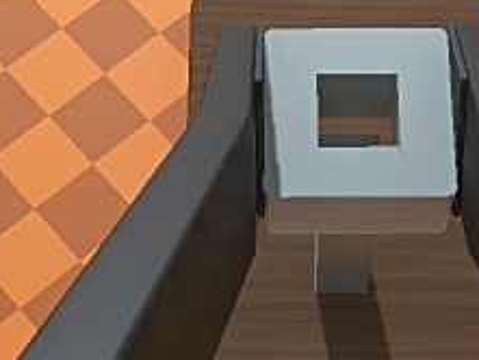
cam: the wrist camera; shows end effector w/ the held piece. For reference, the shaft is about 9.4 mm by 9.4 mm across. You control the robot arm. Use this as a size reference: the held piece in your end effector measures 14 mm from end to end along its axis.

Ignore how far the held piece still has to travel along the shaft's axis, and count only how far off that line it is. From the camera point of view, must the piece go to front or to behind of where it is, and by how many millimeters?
To front, 0.8 mm

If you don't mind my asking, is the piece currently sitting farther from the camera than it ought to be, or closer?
farther

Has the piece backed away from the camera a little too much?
Yes
